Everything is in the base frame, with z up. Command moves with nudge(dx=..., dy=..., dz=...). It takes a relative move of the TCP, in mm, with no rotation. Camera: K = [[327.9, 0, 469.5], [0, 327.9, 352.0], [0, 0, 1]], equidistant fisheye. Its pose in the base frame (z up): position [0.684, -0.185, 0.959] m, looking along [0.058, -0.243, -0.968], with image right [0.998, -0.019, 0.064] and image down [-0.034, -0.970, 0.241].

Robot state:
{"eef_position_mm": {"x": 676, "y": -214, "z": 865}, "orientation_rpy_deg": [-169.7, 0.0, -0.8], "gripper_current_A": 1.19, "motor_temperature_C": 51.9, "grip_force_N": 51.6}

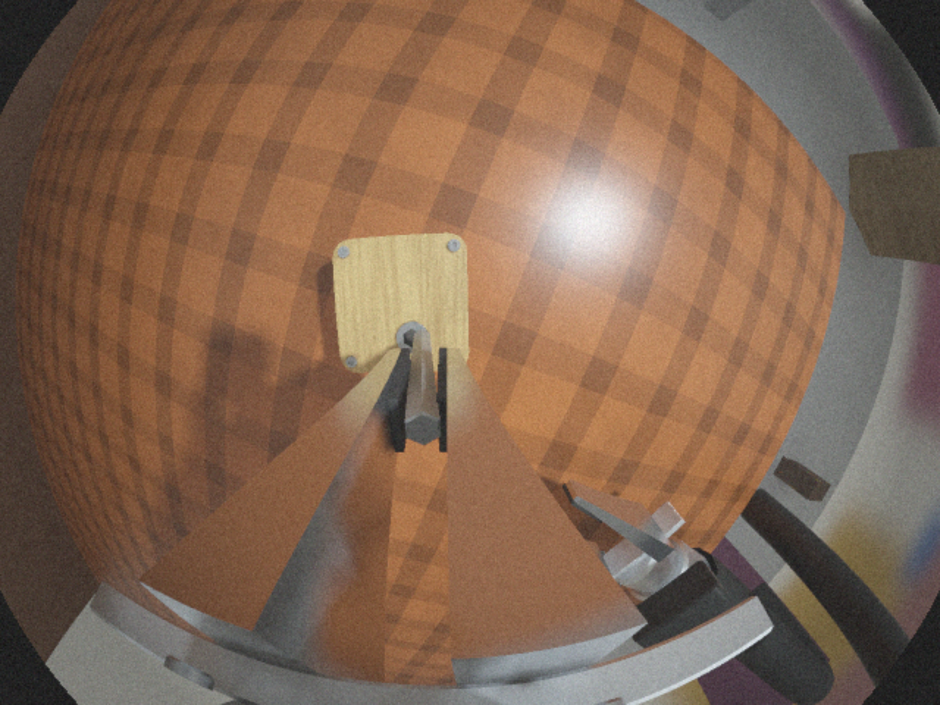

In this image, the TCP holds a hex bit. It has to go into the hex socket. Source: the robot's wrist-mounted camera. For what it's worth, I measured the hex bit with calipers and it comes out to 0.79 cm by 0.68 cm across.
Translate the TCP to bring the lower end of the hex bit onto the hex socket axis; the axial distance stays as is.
nudge(dx=-5, dy=0, dz=0)
